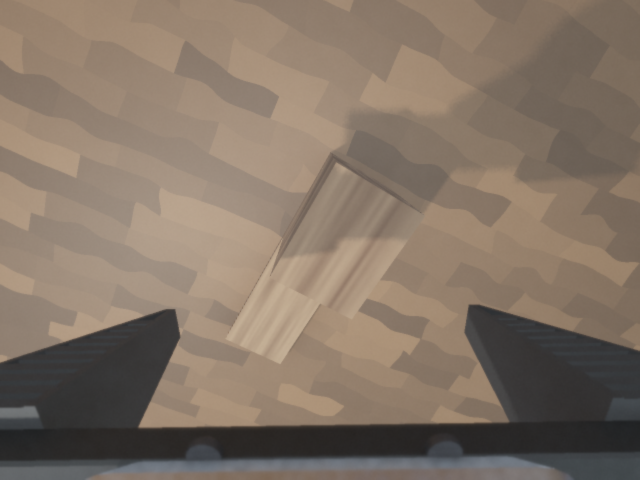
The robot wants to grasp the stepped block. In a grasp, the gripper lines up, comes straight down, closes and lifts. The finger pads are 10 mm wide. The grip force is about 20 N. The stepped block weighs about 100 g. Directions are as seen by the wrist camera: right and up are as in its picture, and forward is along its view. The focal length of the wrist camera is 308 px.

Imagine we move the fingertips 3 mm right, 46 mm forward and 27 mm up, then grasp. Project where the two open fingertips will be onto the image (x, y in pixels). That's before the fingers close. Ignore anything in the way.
(229, 238) and (424, 235)

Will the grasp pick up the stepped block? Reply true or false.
true

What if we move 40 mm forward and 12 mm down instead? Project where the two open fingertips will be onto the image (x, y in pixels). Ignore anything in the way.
(219, 325) and (423, 322)

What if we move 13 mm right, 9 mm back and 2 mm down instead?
(208, 338) and (526, 333)

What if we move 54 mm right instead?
(350, 323) and (639, 318)

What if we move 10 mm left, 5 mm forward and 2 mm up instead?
(153, 312) and (429, 308)
